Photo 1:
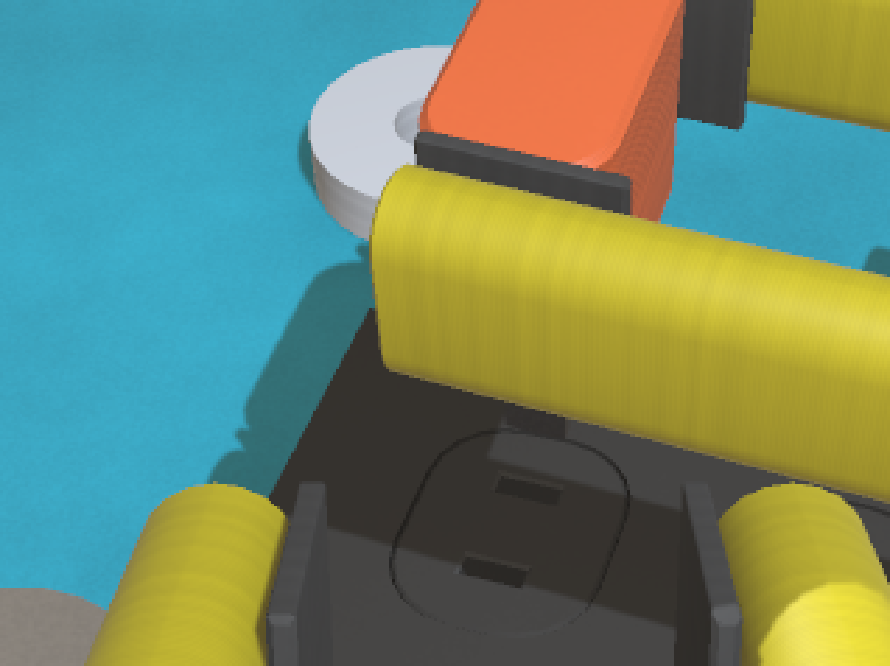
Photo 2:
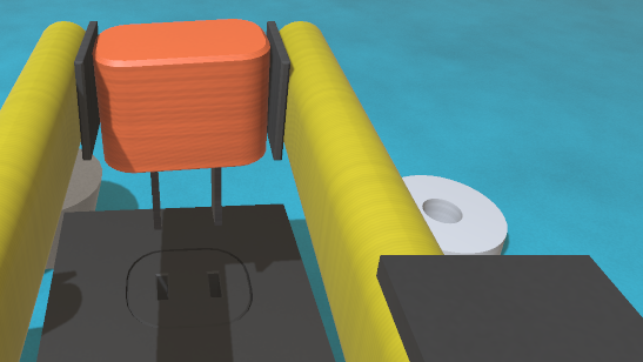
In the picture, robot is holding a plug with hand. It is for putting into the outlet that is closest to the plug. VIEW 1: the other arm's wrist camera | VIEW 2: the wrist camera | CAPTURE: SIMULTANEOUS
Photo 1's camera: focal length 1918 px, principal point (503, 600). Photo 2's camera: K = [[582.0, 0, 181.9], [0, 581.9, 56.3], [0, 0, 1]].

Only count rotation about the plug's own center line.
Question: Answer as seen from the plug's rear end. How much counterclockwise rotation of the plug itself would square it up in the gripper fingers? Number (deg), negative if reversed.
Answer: -4
